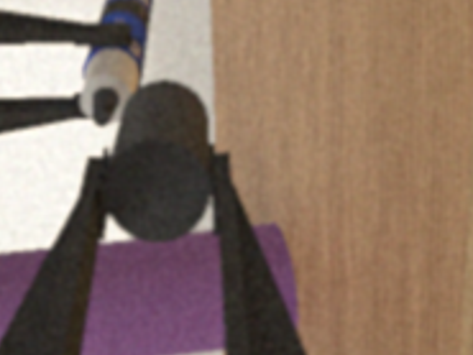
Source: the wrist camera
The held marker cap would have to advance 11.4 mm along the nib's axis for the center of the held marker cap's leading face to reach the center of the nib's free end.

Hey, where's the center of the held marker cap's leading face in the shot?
(165, 122)
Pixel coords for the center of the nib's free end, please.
(101, 118)
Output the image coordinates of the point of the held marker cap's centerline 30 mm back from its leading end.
(157, 180)
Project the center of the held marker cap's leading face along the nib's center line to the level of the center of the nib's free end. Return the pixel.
(166, 101)
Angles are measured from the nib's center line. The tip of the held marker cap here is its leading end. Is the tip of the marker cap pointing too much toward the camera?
No
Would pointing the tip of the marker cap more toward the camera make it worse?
No
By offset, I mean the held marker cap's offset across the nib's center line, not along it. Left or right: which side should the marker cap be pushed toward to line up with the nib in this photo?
left
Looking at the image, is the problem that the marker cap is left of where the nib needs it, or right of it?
It's right of it.
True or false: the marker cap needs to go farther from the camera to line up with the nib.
True
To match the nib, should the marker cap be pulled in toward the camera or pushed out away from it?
Pushed out
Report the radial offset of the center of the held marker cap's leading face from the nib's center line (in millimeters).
14.3 mm
